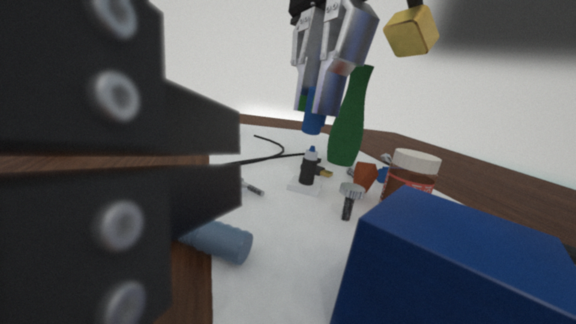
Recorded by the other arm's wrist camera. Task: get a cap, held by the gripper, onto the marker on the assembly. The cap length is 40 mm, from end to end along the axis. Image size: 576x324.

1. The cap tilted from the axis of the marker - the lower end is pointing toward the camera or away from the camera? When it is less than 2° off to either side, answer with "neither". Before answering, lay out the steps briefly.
If it were straight, the cap would be seen about 81° from end-on
It's seen about 70° from end-on
Its top leans 81 - 70 = 11° toward the camera, so its lower end points away from the camera
So: away
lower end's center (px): (310, 131)
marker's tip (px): (313, 146)
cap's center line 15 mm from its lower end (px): (313, 116)
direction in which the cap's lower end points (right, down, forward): [-0.15, 0.87, 0.47]
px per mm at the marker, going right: 1.1
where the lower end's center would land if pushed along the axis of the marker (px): (308, 144)
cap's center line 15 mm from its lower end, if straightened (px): (313, 115)
